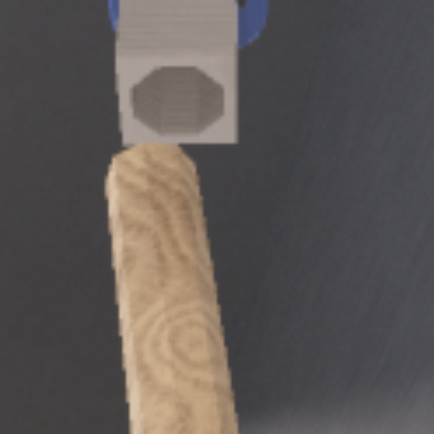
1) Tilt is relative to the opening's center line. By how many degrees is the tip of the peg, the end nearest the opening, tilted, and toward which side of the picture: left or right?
7° to the left

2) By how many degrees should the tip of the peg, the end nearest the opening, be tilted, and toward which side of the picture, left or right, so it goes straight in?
7° to the right

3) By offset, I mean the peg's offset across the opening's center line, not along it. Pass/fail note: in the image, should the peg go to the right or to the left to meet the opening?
To the right
